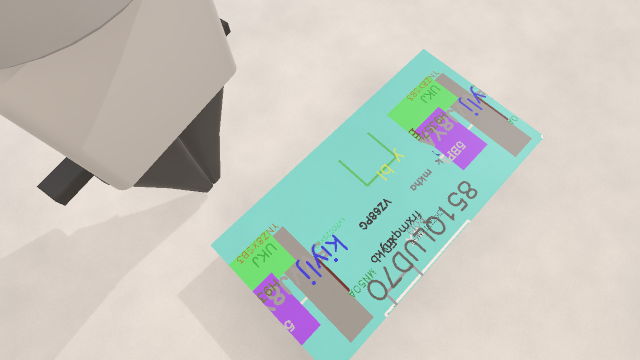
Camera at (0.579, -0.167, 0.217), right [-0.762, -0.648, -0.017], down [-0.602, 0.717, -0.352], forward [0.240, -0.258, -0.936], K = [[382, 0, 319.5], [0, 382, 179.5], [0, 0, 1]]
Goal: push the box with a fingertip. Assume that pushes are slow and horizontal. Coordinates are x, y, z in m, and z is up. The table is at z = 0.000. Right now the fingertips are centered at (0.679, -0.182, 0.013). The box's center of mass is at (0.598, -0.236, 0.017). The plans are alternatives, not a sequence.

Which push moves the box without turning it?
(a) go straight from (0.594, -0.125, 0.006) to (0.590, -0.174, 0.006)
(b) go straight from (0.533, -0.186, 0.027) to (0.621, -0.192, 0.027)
(a)

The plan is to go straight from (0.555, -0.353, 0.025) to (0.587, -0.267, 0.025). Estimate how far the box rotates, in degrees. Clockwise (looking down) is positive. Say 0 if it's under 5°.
0

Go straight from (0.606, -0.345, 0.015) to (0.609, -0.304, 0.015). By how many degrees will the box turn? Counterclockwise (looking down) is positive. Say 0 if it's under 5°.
0
